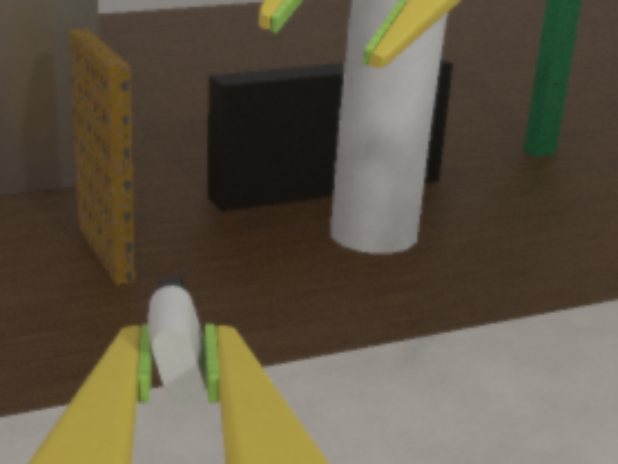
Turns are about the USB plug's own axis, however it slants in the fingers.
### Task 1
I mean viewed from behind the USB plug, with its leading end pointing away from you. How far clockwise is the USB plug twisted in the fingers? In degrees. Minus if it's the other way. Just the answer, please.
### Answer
-16.2
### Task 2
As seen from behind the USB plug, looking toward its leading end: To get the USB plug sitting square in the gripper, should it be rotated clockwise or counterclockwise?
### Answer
Clockwise
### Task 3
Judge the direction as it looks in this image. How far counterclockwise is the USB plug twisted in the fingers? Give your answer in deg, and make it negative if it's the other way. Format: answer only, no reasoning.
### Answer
+16.2
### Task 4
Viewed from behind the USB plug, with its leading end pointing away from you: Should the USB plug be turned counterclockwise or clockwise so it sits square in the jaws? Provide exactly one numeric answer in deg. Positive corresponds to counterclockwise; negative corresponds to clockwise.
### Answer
-16.2
